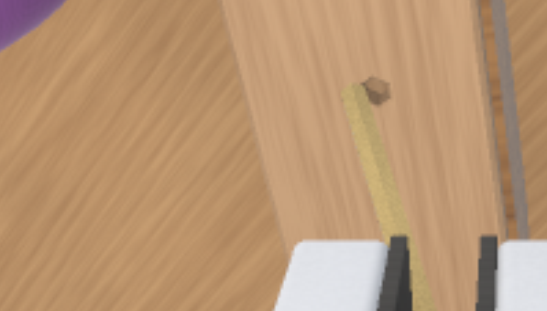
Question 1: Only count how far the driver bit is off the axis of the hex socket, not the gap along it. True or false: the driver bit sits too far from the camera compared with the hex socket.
False
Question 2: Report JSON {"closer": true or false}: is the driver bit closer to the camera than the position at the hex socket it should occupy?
{"closer": true}
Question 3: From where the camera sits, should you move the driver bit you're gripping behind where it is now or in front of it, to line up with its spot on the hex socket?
Behind
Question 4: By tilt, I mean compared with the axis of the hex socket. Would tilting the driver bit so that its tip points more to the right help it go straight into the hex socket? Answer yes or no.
yes
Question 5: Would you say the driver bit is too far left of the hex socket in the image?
Yes
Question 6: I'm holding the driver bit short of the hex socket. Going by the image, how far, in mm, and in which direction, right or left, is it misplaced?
3.1 mm, left
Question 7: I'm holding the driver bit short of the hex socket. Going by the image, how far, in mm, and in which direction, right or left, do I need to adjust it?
3.1 mm, right
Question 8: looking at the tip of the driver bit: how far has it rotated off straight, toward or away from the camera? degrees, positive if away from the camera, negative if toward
-8°
